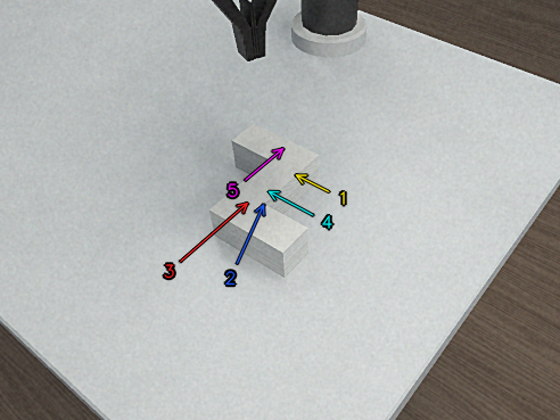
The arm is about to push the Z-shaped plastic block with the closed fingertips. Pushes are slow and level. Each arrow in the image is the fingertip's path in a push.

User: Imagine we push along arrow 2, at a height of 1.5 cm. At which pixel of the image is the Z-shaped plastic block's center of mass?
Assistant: (268, 194)

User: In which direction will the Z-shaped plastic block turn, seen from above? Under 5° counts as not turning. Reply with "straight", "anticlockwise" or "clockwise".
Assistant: straight
